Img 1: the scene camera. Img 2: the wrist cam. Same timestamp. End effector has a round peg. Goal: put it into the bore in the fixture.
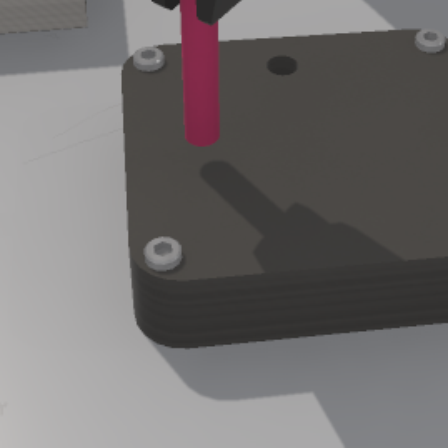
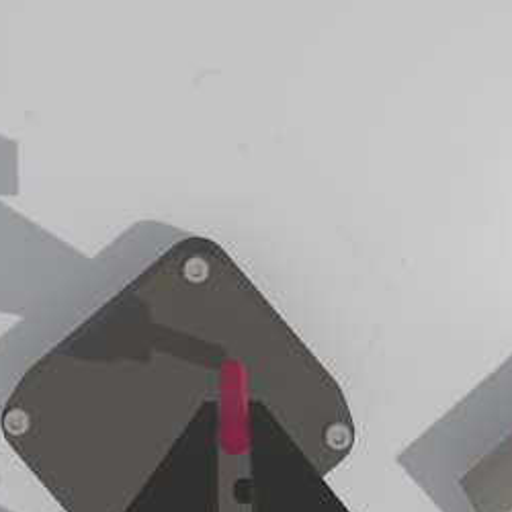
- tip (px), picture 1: [202, 134]
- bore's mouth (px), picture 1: [282, 65]
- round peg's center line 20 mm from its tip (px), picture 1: [200, 43]
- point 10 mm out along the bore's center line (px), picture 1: [283, 24]
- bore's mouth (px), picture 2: [244, 491]
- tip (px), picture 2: [231, 371]
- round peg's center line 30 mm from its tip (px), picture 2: [233, 427]
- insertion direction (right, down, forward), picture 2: [0.02, -0.01, 1.00]
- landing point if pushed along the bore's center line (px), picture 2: [231, 362]
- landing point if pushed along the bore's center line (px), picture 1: [202, 159]

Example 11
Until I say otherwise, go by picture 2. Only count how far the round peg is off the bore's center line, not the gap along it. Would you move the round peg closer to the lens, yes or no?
No

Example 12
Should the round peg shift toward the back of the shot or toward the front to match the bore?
Toward the back

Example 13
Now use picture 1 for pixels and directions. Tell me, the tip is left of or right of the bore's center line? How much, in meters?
left, 0.0148 m

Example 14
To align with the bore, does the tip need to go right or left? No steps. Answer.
right
